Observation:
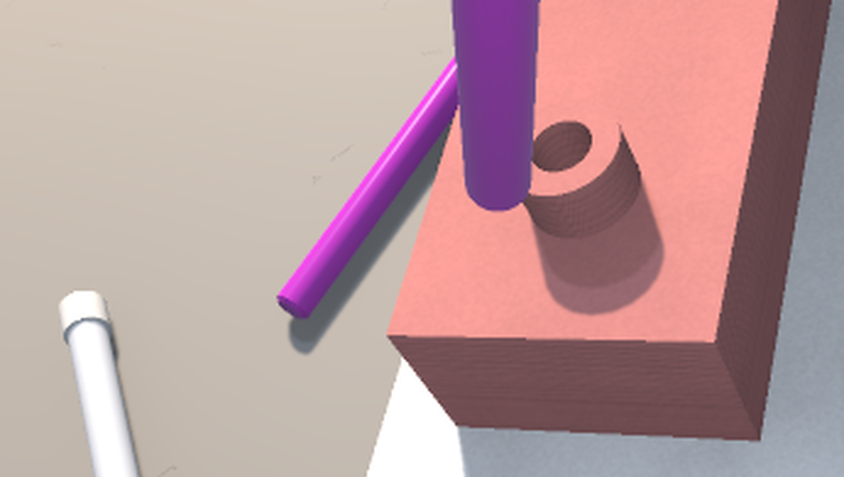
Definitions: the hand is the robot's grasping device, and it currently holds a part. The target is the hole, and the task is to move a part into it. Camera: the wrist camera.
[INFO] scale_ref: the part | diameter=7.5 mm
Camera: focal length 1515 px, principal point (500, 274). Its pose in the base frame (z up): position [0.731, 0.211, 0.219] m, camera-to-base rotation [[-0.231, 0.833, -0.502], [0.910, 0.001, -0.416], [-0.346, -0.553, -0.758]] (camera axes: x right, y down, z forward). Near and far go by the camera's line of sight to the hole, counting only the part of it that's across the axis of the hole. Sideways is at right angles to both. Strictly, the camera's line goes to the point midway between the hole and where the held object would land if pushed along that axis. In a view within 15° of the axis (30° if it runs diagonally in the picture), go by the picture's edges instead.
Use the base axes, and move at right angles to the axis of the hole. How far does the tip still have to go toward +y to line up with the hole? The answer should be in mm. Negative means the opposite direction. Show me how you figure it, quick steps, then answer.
Move to the right ≈ 8.8 mm, along [-0.57, 0.82, 0.00]
Move further from the camera ≈ 17.3 mm, along [-0.82, -0.57, 0.00]
y: 8.8 × 0.82 + 17.3 × -0.57 = -2.6 mm
Answer: -2.6
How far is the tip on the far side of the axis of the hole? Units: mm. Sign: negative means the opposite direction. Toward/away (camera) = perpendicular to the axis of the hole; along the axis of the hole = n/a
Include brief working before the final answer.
Tip at (497, 182), hole at (561, 146)
Gap along the axis ≈ 17.8 mm
Pushed straight in, it lands at (548, 269)
Its miss has a component of 102.6 px nearer to the camera
Scale that way ≈ 5.94 px/mm
Offset = 102.6 / 5.94 = 17.3 mm
Answer: -17.3
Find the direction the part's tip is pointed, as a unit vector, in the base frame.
[-0.24, -0.39, -0.89]
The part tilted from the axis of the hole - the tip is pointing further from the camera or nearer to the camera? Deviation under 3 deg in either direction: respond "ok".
Further
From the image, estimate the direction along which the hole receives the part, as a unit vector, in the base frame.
[0.00, 0.00, -1.00]
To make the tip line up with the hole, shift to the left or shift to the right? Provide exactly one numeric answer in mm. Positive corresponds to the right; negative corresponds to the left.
+8.8
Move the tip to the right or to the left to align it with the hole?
Right
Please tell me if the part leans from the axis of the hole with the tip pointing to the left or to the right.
Left
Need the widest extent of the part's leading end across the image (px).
52
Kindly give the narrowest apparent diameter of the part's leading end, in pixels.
48
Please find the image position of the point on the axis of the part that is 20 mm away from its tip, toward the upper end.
(497, 114)
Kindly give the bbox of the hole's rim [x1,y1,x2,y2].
[530, 120, 592, 172]
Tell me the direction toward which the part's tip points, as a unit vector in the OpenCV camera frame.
[0.00, 0.29, 0.96]
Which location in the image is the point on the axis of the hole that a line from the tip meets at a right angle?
(514, 55)
